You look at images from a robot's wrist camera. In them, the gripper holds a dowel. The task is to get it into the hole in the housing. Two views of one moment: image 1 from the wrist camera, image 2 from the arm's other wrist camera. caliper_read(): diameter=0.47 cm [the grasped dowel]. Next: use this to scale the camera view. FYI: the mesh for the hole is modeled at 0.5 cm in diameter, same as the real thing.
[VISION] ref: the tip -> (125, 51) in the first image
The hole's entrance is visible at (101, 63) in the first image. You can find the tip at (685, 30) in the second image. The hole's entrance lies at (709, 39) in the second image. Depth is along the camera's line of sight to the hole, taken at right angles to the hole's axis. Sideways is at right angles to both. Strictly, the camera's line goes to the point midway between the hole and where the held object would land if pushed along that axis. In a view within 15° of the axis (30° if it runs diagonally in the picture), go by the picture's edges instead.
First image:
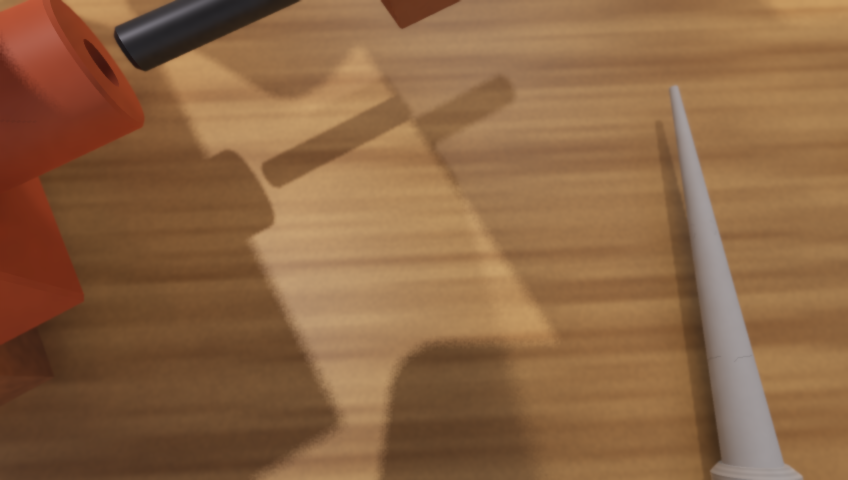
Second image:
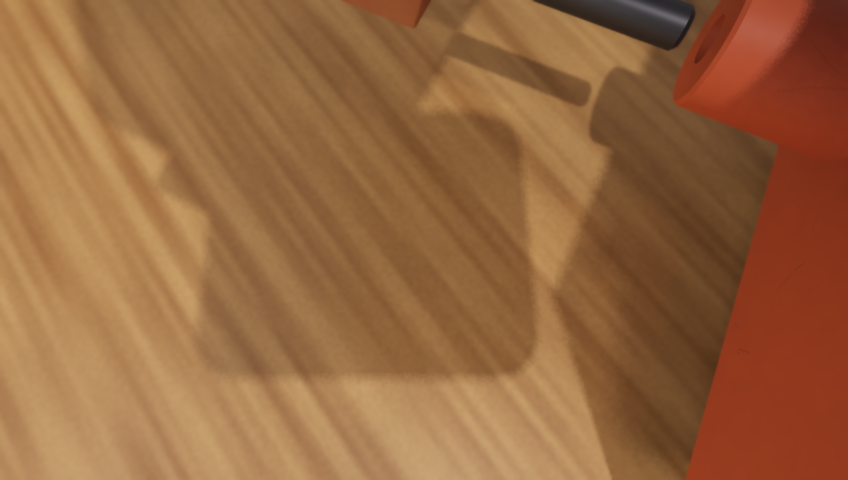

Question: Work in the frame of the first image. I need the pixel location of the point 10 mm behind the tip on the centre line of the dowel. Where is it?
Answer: (216, 11)
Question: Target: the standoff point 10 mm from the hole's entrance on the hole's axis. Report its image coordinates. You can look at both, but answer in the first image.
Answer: (194, 22)
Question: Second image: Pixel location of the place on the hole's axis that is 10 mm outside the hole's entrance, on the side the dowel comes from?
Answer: (617, 6)
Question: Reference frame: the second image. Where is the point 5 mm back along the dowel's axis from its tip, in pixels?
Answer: (639, 13)
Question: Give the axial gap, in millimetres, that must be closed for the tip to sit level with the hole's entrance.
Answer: 2.6 mm
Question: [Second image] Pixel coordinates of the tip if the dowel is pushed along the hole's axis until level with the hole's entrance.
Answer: (709, 39)
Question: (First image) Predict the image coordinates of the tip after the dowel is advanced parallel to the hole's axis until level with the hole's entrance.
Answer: (101, 62)
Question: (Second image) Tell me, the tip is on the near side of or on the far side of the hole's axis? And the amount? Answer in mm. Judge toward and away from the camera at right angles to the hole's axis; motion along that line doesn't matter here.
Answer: 0.1 mm to the near side
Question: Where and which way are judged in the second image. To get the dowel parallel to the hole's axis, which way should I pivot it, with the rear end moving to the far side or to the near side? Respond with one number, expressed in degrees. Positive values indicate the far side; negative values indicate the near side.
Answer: 0
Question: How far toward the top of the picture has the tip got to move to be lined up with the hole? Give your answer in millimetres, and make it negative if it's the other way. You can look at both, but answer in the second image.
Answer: -0.1
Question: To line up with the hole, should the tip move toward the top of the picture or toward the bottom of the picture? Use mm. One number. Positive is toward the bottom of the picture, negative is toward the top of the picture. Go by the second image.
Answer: 0.1
